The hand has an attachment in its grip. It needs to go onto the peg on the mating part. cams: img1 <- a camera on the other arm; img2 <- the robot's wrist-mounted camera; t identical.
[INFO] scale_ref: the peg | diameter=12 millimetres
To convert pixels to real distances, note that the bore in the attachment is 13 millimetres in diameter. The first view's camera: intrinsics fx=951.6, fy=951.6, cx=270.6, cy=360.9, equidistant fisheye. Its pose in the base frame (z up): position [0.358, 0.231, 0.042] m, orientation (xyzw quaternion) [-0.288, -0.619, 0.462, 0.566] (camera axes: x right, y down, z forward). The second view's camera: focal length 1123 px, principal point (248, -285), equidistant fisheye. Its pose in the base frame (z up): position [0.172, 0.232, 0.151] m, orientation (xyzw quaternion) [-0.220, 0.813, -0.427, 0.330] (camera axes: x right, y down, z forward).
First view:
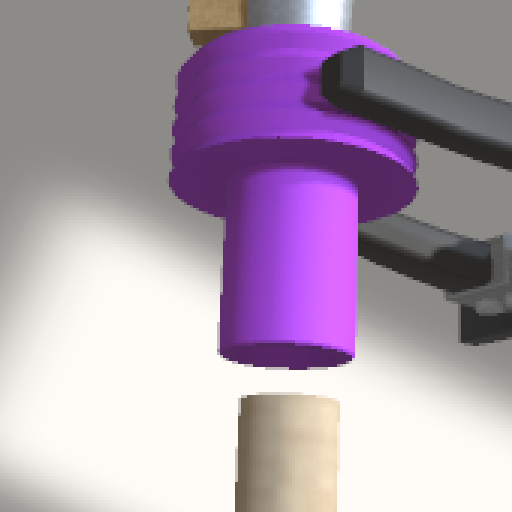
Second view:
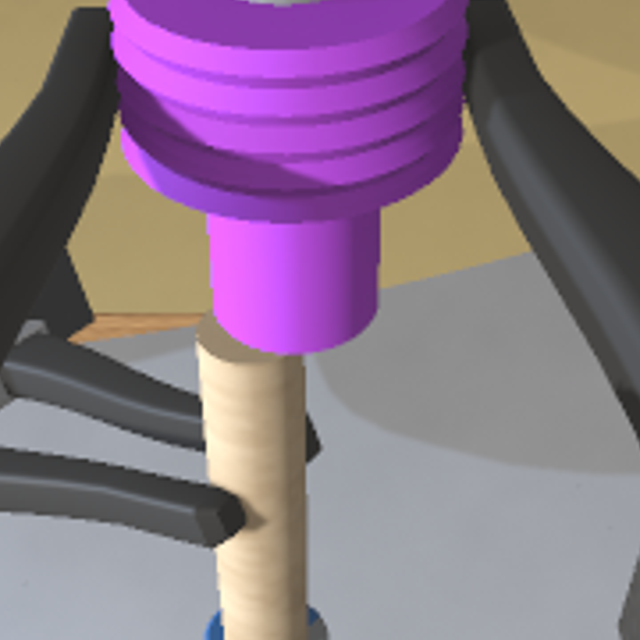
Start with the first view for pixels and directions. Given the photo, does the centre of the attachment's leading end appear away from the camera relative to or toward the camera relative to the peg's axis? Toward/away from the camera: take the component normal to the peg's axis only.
Away
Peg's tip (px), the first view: (289, 401)
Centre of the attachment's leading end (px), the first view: (286, 357)
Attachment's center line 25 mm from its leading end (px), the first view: (293, 173)
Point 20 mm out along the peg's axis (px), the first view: (295, 241)
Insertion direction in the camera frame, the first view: [-0.04, 0.98, -0.19]
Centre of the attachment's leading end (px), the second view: (296, 302)
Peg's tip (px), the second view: (250, 329)
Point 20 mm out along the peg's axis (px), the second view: (243, 188)
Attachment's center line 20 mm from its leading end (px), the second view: (292, 150)
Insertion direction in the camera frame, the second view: [0.04, 0.98, 0.18]
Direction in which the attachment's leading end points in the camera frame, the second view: [0.04, 0.98, 0.18]
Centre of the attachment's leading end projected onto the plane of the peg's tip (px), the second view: (297, 345)
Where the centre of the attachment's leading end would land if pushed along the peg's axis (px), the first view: (284, 407)
